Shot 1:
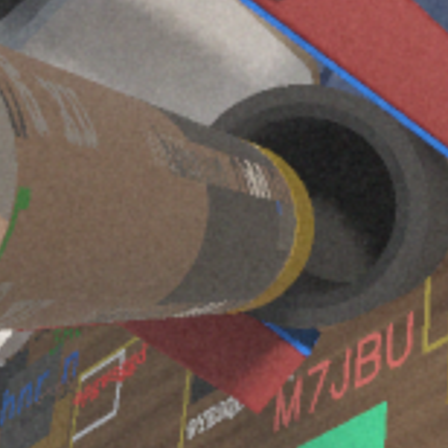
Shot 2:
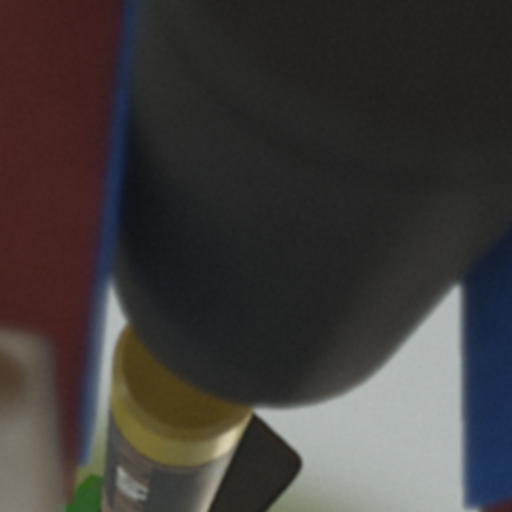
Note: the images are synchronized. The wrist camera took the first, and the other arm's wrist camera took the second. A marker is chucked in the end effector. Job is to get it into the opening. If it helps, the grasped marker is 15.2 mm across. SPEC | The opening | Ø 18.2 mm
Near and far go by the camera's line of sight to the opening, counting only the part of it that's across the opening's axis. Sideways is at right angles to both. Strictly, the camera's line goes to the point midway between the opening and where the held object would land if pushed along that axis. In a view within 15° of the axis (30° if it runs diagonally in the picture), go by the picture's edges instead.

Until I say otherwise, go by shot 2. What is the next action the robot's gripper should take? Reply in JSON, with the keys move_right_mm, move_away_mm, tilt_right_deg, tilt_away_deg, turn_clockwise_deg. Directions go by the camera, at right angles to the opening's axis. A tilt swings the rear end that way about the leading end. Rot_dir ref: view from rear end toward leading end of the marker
{"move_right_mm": 2.5, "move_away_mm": 1.7, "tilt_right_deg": -2, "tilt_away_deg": 1, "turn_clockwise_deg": 0}
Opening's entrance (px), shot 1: (300, 206)
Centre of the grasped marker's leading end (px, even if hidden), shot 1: (227, 226)
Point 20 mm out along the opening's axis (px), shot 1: (270, 206)
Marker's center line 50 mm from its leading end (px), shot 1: (98, 207)
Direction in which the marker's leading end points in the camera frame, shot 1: [0.39, 0.04, 0.92]
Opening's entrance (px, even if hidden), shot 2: (264, 253)
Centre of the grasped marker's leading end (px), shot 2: (188, 363)
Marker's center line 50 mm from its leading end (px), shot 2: (159, 477)
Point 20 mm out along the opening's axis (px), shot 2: (229, 332)
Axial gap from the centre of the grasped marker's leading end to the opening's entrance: 28.6 mm
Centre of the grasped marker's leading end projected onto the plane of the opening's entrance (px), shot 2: (227, 259)
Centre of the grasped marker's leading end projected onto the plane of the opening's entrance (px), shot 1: (275, 222)
